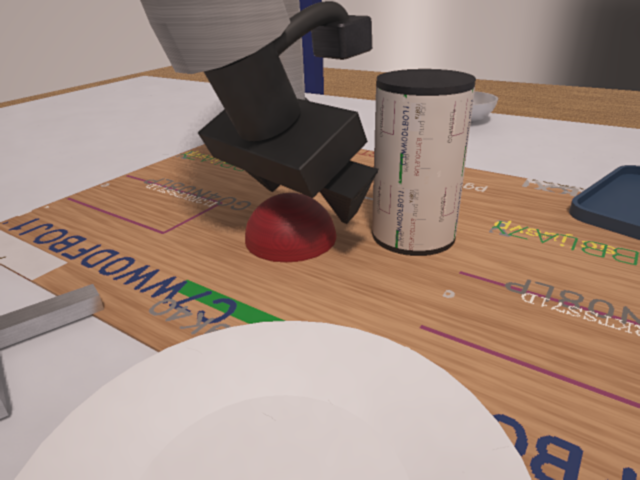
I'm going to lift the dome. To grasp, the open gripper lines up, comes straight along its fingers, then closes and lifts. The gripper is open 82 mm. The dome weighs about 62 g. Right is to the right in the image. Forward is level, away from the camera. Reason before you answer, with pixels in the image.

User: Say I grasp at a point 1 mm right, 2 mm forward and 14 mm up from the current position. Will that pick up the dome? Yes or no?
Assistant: Open fingertips: [278, 172] and [347, 198]
Their height above the table: 36 mm
Way in: clear.
Between the pads: nothing. They close 4 mm to the side of it.
Answer: No
